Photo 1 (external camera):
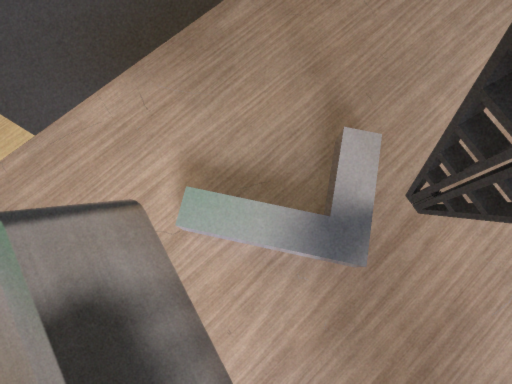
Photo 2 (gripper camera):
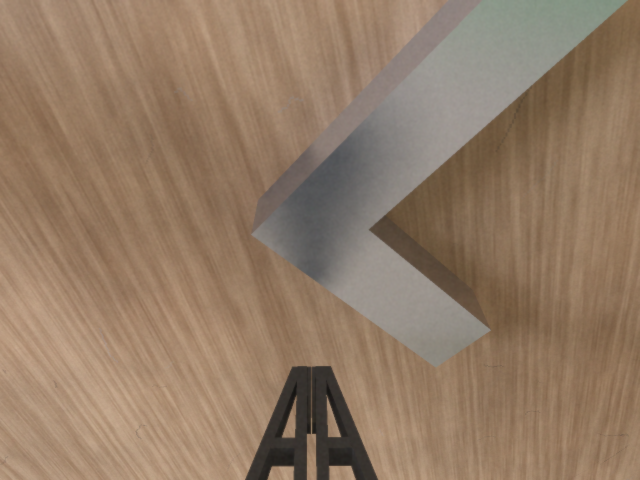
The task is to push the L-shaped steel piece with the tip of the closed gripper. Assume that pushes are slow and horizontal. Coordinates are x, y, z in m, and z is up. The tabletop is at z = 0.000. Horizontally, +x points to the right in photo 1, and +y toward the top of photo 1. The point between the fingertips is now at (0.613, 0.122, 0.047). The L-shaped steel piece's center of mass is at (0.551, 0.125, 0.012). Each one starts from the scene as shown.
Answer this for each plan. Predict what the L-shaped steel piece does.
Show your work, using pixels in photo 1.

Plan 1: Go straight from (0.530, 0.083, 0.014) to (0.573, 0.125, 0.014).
Center of mass: (300, 210)
Path: (271, 272) to (332, 209)
Looking along the push, its line passes 0.015 m right of the center of mass.
Pushing on the right turns it counterclockwise.
Answer: It slides, and turns counterclockwise by about 10° (seen from above).

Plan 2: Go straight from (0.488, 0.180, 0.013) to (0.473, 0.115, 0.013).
Center of mass: (300, 210)
Path: (211, 136) to (187, 224)
Looking along the push, its line passes 0.074 m right of the center of mass.
Pushing on the right turns it counterclockwise.
Answer: It slides, and turns counterclockwise by about 20° (seen from above).
